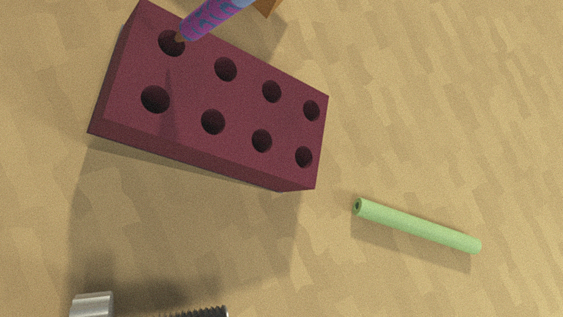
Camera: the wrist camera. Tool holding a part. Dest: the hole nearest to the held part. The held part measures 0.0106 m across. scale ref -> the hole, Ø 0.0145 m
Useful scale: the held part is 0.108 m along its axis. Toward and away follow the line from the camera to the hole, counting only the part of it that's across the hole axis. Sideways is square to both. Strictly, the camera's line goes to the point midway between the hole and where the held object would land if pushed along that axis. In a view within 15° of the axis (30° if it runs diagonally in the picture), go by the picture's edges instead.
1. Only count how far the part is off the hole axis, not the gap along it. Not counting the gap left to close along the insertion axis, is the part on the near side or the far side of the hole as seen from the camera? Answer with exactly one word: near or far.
near

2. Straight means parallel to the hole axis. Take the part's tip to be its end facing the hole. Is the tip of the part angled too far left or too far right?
Too far left

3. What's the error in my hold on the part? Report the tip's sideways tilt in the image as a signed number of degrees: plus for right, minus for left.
-4°
